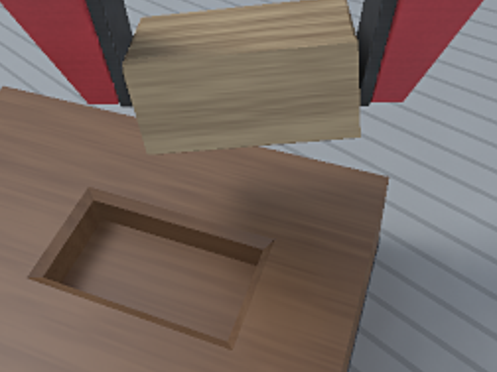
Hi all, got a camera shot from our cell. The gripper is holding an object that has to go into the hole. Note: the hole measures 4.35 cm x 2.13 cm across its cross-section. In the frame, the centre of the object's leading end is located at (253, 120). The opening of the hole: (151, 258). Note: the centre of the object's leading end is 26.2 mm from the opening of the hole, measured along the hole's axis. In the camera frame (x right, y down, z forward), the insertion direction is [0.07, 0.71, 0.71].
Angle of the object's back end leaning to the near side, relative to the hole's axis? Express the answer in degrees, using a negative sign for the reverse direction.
-12
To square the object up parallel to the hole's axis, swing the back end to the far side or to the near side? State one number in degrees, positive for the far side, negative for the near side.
-12
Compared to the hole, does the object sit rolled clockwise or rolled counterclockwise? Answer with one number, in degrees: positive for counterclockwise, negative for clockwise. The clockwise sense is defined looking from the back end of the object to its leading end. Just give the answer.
20
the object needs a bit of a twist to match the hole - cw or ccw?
cw
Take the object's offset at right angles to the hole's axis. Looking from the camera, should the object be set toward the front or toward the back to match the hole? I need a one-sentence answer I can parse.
It should be set toward the front.
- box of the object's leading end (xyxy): [151, 89, 356, 155]
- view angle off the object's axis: 55°
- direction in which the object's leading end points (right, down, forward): [0.13, 0.82, 0.55]
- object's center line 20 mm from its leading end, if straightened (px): (246, 42)
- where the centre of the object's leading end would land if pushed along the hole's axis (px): (260, 197)
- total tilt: 12°
